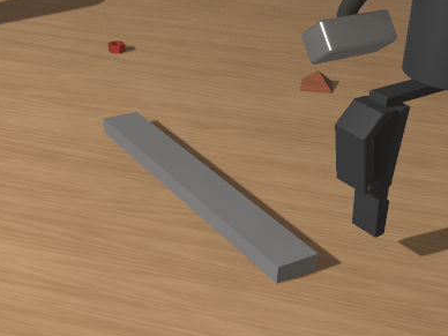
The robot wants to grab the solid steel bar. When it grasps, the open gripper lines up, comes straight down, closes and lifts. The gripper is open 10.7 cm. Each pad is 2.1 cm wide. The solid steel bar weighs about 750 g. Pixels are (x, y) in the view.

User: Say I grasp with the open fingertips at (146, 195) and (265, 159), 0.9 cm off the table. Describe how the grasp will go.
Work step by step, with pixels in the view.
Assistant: Way in: clear.
The fingers overlap it by 0.4 cm from their tips.
Width at the pads: 3.1 cm
Once gripped, the pads press on it head-on.
Weight: about 750 g
Center of mass: (195, 184), 0.0 cm horizontally from the middle of where it's gripped
The pads can hold that.
Answer: It's held firmly, and lifts cleanly.
